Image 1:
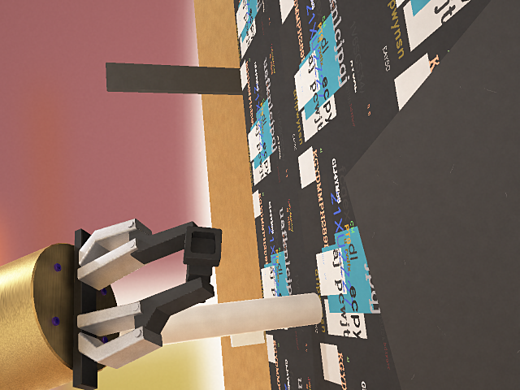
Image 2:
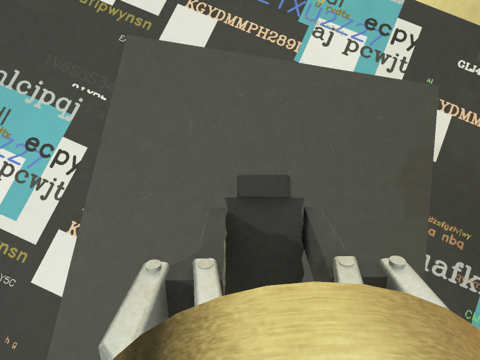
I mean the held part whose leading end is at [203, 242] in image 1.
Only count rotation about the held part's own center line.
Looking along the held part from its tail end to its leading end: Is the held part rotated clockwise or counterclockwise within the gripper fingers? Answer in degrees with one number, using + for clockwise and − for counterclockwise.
-11.2
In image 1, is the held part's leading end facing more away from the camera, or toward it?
Toward
